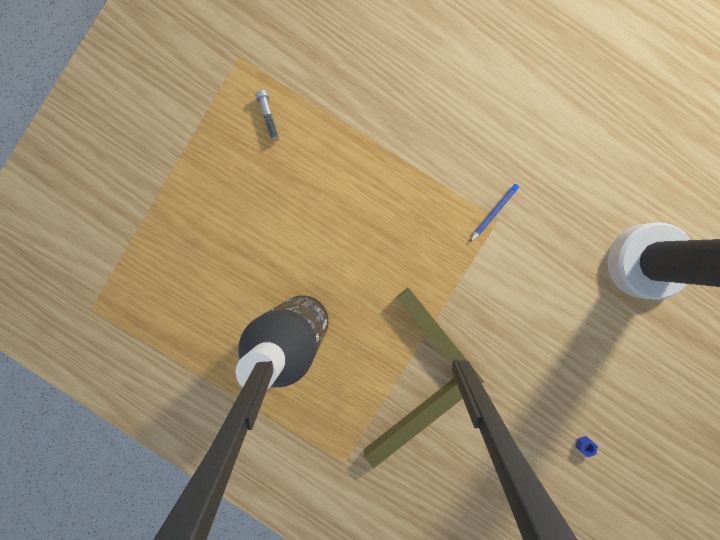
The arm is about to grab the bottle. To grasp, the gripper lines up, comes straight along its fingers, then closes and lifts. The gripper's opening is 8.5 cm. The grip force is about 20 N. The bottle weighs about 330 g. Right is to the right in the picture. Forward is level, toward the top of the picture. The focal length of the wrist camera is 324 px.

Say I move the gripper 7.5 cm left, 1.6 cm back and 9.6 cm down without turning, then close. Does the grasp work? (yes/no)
yes
